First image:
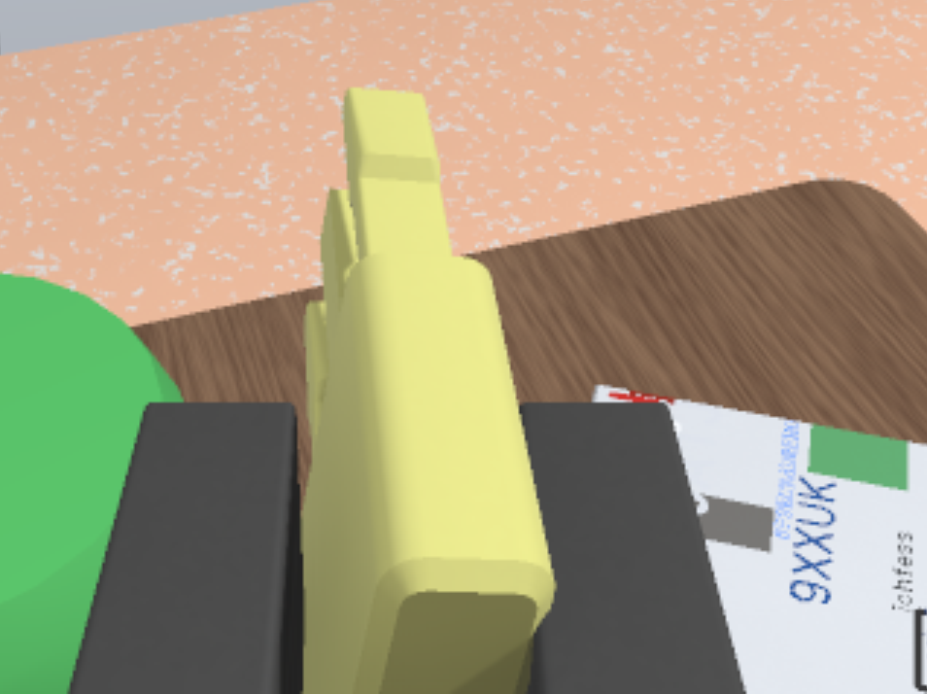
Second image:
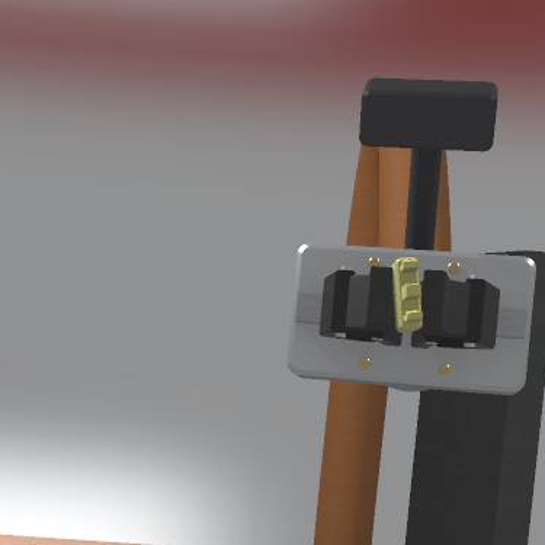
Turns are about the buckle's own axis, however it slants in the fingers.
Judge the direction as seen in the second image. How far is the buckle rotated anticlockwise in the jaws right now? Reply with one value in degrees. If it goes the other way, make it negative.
9.5

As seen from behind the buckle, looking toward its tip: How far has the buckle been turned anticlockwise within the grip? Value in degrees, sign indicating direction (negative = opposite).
-9.5

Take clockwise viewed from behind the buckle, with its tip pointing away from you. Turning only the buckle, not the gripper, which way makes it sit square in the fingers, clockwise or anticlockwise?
anticlockwise

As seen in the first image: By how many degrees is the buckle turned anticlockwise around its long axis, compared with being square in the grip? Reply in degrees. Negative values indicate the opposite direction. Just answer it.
-9.5
